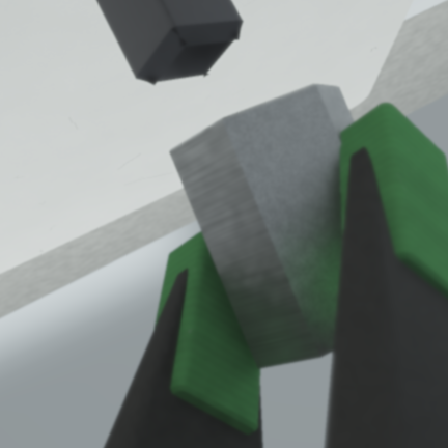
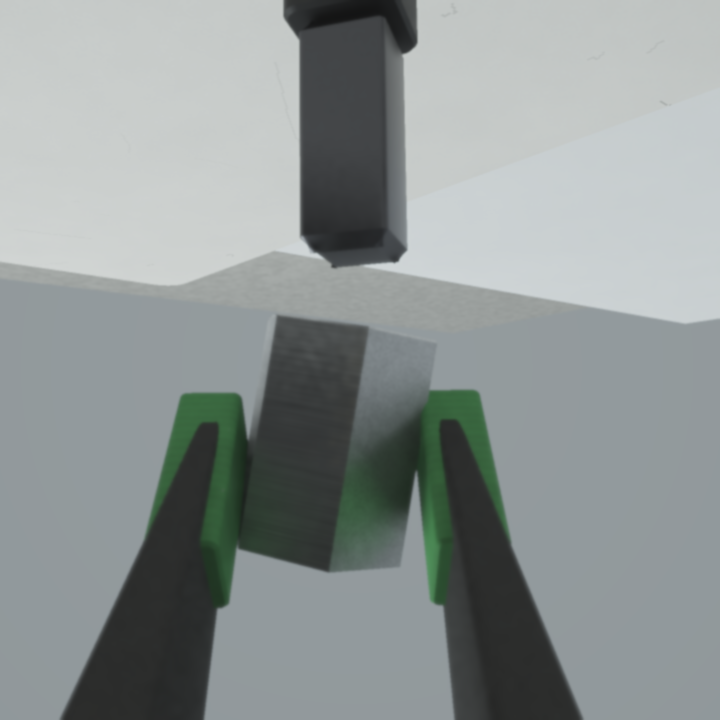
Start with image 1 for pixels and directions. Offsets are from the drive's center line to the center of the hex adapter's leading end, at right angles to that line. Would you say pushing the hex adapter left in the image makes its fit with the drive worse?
No

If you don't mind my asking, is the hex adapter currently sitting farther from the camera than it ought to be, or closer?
farther

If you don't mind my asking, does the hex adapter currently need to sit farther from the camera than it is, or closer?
closer

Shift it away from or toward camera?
Toward

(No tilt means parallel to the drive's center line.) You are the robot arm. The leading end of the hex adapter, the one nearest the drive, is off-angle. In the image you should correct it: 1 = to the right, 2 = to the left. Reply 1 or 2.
2

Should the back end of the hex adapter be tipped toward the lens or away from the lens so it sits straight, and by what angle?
Toward the lens, 11°

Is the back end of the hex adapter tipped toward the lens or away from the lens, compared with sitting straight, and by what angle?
Away from the lens, 11°

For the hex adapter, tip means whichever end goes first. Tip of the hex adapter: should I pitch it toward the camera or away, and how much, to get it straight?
Away, 11°
